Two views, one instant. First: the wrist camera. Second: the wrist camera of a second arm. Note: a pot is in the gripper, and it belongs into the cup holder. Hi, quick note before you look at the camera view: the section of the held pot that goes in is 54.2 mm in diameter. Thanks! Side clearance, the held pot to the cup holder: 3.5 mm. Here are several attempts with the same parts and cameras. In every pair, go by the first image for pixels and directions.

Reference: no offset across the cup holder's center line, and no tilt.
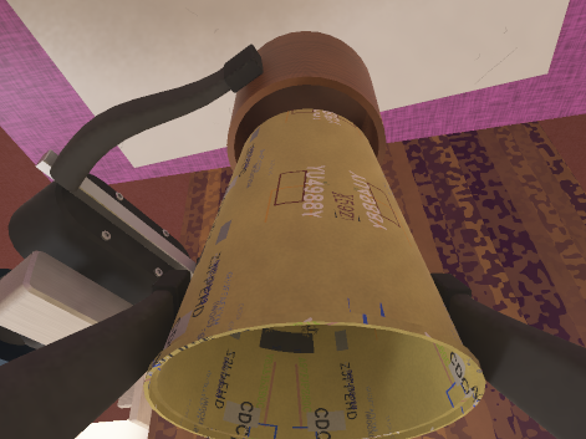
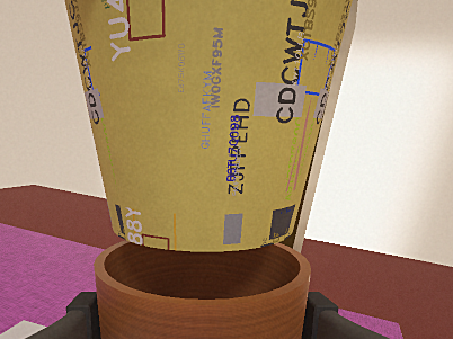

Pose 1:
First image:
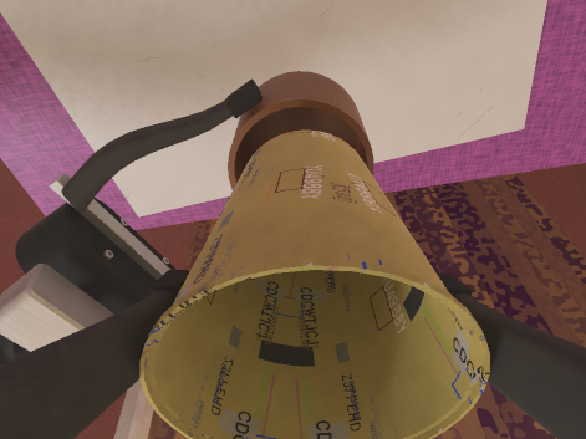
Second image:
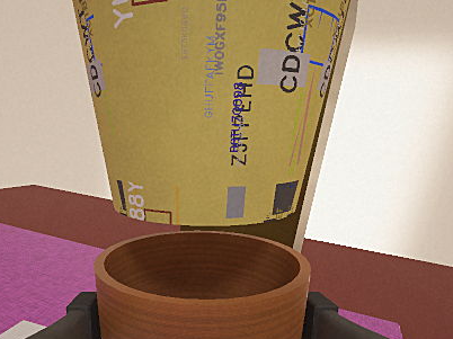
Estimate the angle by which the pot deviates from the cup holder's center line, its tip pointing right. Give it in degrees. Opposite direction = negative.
0

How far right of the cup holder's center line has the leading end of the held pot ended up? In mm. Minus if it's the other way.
1.7

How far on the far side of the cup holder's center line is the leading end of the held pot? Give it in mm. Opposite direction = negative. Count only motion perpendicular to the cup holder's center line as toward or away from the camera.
-0.3

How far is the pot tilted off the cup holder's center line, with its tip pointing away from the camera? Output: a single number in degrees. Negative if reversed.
0
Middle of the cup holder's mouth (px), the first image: (300,173)
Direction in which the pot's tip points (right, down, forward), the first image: [0.00, -0.63, 0.78]

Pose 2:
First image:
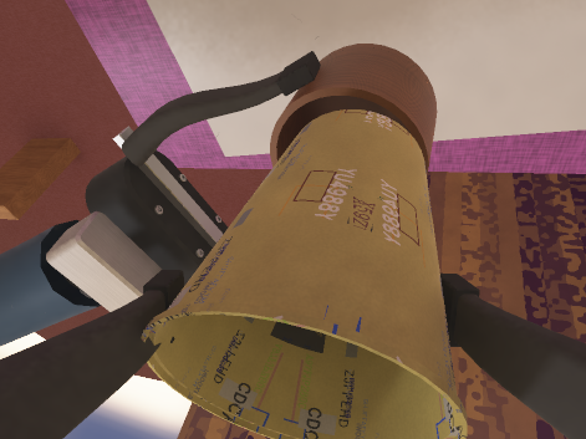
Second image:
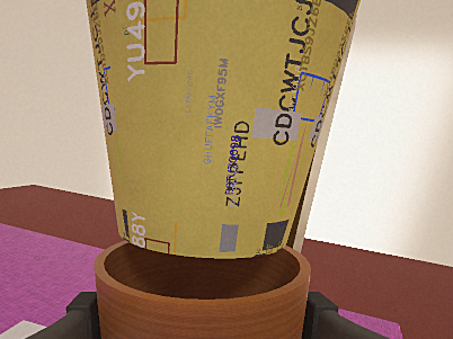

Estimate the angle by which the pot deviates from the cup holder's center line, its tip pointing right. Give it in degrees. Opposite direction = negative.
-3

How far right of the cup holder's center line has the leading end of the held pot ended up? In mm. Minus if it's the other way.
4.6

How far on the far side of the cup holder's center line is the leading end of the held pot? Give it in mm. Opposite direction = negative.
-3.9

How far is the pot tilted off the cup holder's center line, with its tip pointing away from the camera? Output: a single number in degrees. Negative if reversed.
-1
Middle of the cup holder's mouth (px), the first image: (344,166)
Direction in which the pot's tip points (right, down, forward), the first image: [0.26, -0.74, 0.62]

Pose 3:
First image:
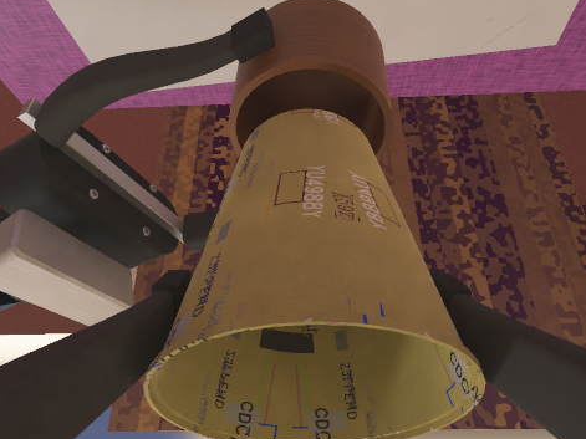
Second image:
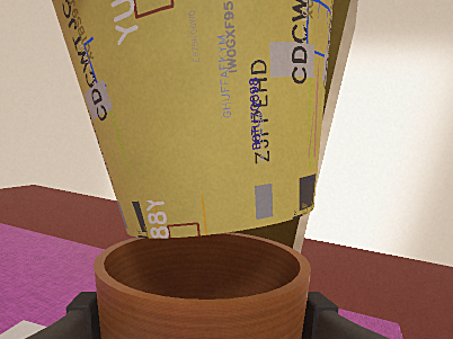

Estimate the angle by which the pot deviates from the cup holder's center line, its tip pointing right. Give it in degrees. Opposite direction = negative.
-2

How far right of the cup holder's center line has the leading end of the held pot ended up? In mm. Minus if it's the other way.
-1.1

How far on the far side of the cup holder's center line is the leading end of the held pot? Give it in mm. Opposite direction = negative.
5.4

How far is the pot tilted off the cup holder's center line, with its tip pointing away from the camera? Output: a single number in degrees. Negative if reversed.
10
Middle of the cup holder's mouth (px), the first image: (309,136)
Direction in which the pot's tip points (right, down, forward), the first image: [0.00, -0.75, 0.66]
